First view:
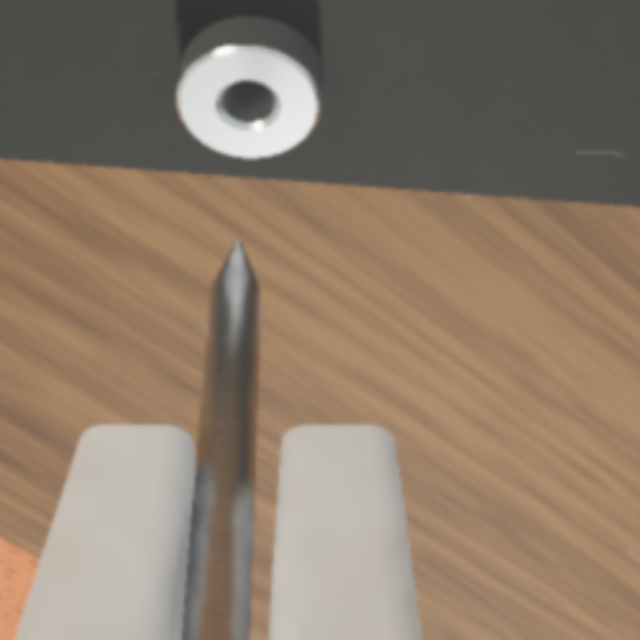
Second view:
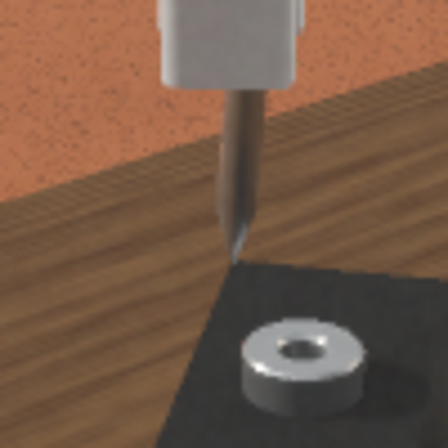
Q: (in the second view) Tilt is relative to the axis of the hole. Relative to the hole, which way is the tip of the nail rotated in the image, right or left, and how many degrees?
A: Left, 4 degrees
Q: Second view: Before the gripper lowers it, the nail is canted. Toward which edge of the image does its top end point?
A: Right
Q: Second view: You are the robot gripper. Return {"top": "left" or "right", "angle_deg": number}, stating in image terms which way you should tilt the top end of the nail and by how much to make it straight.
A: {"top": "left", "angle_deg": 4}
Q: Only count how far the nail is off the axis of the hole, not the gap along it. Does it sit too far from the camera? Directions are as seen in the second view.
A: Yes.
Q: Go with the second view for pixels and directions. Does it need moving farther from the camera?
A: No.
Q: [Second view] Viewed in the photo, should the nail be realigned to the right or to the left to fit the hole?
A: Right
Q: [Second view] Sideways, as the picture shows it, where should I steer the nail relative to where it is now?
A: Further right
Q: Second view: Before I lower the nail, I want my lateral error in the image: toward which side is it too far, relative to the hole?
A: The left.
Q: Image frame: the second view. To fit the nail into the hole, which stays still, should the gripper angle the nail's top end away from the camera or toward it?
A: Angle the top end 3 degrees away from the camera.
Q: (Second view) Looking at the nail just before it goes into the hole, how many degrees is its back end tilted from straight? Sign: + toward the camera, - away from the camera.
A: +3°
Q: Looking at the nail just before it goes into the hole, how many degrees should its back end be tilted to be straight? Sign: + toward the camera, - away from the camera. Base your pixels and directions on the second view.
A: -3°
